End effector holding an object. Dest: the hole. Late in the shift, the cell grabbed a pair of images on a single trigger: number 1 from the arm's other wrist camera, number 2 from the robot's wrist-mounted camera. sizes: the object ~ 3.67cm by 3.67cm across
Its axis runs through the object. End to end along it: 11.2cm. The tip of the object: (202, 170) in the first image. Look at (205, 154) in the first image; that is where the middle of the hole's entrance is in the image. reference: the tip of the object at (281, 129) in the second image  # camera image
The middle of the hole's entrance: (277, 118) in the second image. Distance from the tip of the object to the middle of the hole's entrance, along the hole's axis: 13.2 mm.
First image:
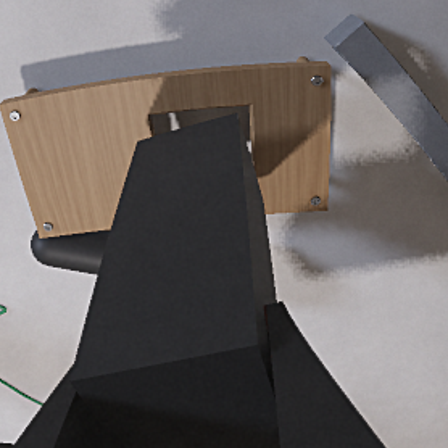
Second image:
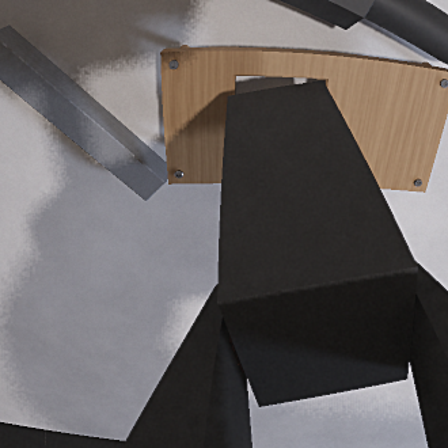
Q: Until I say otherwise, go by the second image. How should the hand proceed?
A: Tilt the object's tail end 3° to the left, pivoting on its tip. Roll it 12° clockwise, as seen from its tail end. Shift the object 1.4 mm to the left. Then push it straight in.
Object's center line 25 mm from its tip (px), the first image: (200, 204)
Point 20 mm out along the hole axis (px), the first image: (206, 177)
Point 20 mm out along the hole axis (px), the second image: (278, 136)
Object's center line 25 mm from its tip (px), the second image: (287, 156)
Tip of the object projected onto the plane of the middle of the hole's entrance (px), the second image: (280, 117)
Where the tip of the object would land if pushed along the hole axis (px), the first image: (201, 155)
